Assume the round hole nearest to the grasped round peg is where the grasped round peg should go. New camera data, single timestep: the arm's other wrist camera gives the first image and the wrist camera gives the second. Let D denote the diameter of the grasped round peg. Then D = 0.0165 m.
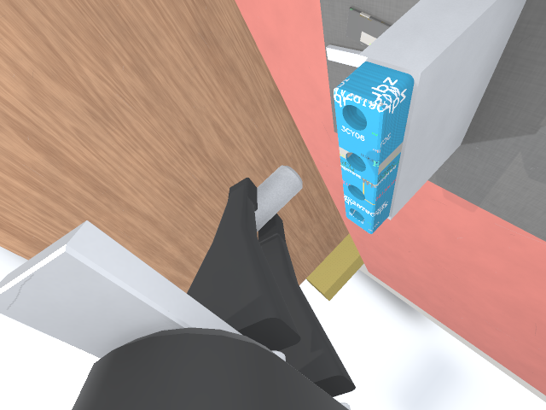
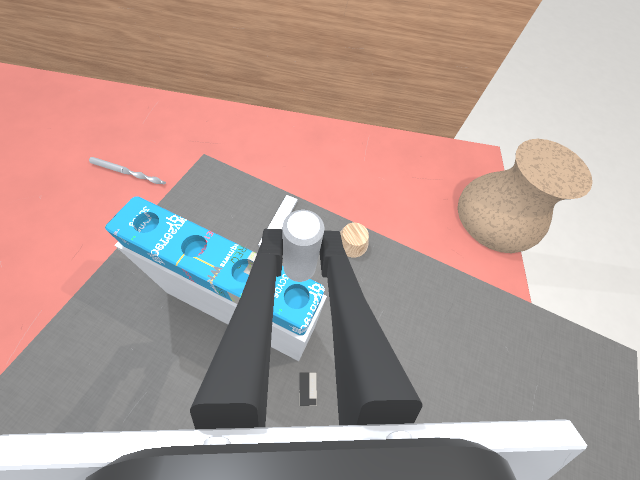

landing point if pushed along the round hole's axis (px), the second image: [296, 296]
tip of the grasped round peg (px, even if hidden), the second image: [299, 267]
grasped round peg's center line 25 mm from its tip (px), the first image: [259, 207]
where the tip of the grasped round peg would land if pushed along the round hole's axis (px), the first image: [354, 118]
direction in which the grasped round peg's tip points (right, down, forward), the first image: [0.71, -0.68, 0.17]
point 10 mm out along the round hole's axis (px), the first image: [342, 129]
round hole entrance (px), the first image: [354, 118]
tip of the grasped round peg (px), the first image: [293, 174]

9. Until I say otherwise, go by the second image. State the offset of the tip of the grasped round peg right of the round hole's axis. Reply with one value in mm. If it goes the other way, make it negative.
0.0
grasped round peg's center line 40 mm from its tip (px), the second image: [303, 230]

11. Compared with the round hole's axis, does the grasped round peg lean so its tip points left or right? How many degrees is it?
0.0°
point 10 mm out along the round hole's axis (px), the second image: [297, 291]
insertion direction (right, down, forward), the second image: [-0.10, 0.46, 0.88]
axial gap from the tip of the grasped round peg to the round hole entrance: 48.3 mm
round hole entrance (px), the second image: [296, 296]
